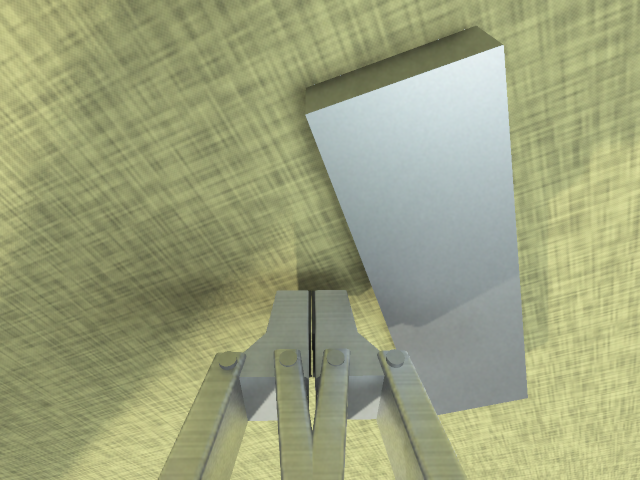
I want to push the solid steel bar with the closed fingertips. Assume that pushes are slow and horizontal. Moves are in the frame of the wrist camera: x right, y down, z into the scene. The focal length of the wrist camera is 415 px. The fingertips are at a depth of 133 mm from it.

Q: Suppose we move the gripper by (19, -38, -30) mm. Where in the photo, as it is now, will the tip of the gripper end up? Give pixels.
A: (386, 182)

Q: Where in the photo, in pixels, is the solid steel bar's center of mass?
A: (441, 277)

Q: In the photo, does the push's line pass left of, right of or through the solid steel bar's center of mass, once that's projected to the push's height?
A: Left of it

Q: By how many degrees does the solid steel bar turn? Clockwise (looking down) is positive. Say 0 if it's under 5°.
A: 18
